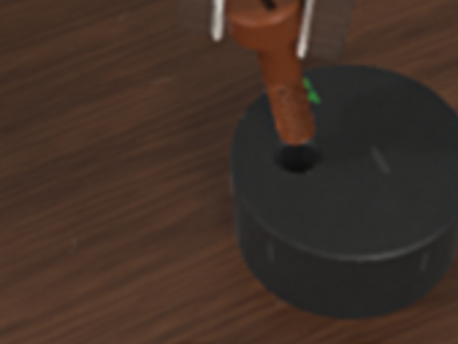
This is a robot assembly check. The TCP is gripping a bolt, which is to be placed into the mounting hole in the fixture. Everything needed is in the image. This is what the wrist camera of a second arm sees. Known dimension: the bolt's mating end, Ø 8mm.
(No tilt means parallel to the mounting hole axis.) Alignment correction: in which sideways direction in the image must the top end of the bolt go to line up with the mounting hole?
Right
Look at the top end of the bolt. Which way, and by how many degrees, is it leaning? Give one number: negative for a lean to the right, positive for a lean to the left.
+10°
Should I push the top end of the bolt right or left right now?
Right
